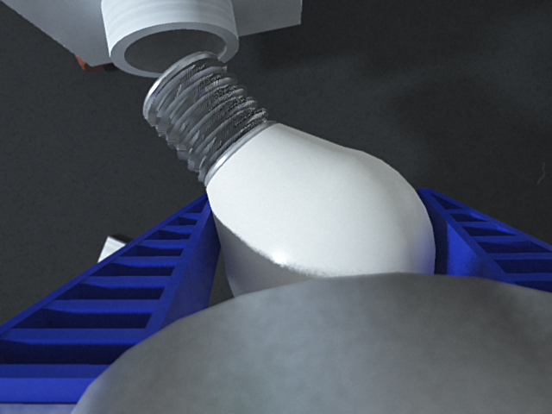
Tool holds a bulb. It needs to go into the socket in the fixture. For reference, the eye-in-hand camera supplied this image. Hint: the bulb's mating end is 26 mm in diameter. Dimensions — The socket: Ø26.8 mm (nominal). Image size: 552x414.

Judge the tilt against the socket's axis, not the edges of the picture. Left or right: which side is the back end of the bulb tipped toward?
Right
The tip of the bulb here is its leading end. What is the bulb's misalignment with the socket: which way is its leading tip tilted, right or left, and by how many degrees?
Left, 30.4 degrees
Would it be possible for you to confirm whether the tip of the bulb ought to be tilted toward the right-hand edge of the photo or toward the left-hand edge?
It ought to be tilted toward the right-hand edge.
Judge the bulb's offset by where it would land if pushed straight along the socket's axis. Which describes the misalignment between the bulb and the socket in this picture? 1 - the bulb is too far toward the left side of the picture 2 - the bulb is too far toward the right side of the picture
1
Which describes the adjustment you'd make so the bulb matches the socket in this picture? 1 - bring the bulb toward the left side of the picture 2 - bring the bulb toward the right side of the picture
2
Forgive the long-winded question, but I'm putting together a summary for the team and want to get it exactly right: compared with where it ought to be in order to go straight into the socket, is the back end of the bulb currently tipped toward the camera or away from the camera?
Toward
